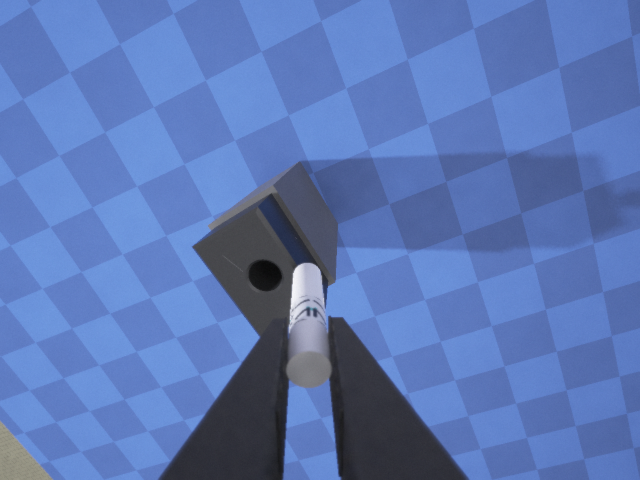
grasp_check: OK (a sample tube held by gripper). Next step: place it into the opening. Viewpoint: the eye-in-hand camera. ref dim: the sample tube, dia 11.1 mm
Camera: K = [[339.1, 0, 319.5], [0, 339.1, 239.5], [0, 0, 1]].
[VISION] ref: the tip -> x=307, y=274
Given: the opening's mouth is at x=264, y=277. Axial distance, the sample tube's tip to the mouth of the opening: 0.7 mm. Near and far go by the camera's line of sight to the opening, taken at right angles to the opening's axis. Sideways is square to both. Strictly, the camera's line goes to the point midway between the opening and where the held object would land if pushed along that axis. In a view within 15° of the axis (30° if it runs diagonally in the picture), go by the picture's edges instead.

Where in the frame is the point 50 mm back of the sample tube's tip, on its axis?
x=308, y=354

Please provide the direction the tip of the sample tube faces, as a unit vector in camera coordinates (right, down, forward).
[-0.04, -0.32, 0.95]

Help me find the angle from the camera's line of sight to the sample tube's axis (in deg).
25 degrees

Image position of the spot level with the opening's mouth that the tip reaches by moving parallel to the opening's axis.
x=307, y=273

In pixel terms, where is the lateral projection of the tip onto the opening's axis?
x=264, y=277

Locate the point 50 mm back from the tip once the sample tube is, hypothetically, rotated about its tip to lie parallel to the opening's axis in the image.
x=288, y=354

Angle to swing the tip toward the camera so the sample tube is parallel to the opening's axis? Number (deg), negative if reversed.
2

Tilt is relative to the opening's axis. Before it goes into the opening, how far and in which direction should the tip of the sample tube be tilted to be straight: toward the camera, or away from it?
2° toward the camera

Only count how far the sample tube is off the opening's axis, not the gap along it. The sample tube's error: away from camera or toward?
Toward the camera.

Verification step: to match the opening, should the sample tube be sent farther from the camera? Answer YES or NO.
YES

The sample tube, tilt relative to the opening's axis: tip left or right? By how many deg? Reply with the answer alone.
left, 6 degrees
